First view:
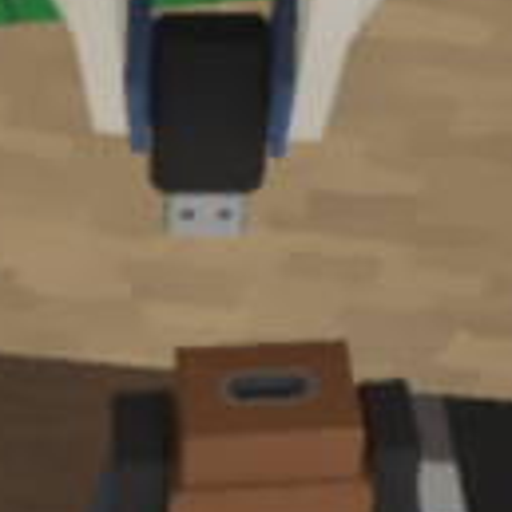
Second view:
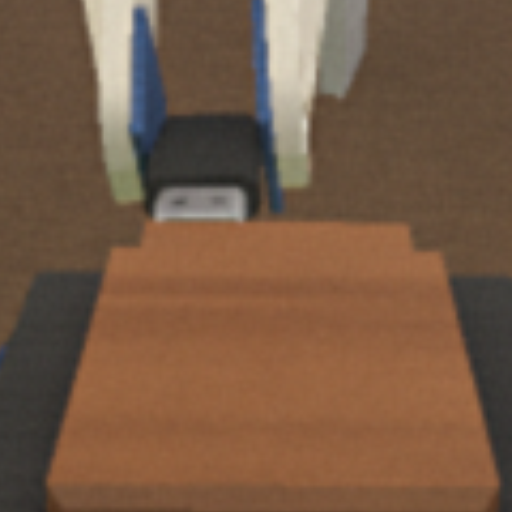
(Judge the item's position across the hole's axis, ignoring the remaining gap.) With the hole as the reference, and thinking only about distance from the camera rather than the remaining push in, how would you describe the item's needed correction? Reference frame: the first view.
Closer to the camera
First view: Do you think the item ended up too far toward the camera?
No
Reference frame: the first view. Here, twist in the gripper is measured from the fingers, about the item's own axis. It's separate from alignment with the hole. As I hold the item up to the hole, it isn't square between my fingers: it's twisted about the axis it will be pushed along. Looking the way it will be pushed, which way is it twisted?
Counterclockwise
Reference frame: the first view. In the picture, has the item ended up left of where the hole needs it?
Yes
